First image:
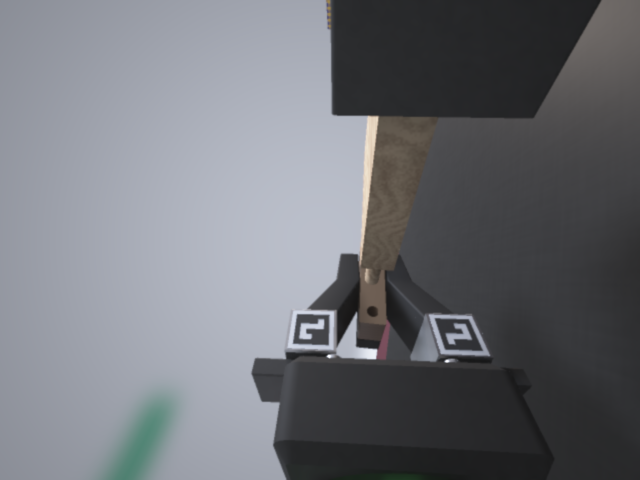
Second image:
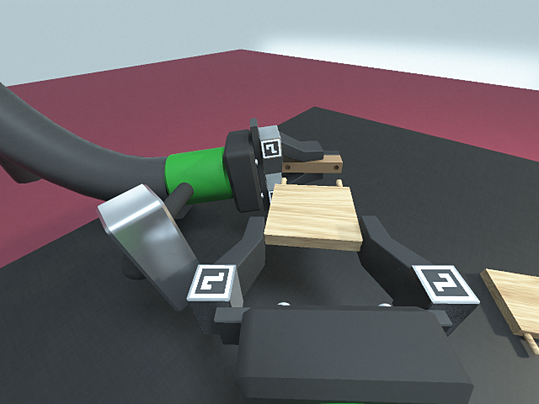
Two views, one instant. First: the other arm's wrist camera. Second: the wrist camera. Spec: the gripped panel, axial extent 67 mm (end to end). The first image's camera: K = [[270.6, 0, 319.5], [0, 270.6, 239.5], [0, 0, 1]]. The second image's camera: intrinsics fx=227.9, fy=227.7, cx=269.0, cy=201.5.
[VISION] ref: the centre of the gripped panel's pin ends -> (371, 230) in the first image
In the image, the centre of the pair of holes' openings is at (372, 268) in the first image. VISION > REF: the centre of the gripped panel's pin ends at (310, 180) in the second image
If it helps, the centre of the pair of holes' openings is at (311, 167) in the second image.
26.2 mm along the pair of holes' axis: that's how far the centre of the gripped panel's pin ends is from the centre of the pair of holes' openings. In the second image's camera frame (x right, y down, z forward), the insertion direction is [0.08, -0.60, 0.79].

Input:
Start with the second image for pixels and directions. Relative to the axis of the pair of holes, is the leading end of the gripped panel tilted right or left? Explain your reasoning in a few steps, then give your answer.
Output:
Leading end at (310, 180)
50 mm back along its center line: (311, 222)
If it were straight, that would be at (316, 223)
The difference has a component of 4.8 px left
At about 1.64 px/mm, that's 4.8 / 1.64 = 2.9 mm
Its back end leans asin(2.9 / 50) = 3° that way, so its leading end points right
So: Right

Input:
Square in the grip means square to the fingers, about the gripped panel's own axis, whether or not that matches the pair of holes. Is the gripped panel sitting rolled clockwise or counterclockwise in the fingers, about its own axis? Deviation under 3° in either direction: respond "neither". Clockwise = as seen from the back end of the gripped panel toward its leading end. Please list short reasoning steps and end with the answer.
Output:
Across its leading end, its midline runs from (281, 179) to (341, 181)
Square in the fingers, that would run from (281, 179) to (341, 181)
So it's rolled about 0°
So: neither

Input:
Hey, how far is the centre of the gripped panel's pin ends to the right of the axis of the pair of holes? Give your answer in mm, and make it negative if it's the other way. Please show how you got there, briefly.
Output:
Leading end at (310, 180), pair of holes at (311, 167)
Gap along the axis ≈ 26.2 mm
Pushed straight in, it lands at (309, 164)
Its miss has a component of 2.3 px left
Scale that way ≈ 1.15 px/mm
Offset = 2.3 / 1.15 = 2.0 mm
So: -2.0

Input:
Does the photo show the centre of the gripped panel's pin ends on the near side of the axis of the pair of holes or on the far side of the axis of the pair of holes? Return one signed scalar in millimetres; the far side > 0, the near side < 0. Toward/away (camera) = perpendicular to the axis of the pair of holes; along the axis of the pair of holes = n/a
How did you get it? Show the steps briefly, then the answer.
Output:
The second image: leading end at (310, 180), pair of holes at (311, 167)
The first image: leading end at (371, 230), pair of holes at (372, 268)
Let g be the gap along the axis, d the offset away from the second image's camera, and s the offset to the right in the second image
s ≈ -2.0 mm
In the second image it looks 9.7 mm out along the axis: 0.48 g + 0.87 d + 0.01 s = 9.7
In the first image it looks -2.6 mm across the axis (right is positive): 0.95 d - 0.31 s = -2.6
Solving: g = 26.4 mm, d = -3.4 mm
So: -3.4
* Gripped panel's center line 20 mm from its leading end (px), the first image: (378, 187)
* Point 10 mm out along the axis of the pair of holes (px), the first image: (375, 253)
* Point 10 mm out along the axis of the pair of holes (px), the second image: (312, 173)
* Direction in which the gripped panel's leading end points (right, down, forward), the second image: [0.14, -0.60, 0.79]
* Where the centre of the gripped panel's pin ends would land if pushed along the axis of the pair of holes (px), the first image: (365, 272)

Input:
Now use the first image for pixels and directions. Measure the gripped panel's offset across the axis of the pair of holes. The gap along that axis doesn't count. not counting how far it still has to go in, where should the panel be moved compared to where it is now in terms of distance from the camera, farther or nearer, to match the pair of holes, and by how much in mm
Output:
farther, 2.9 mm
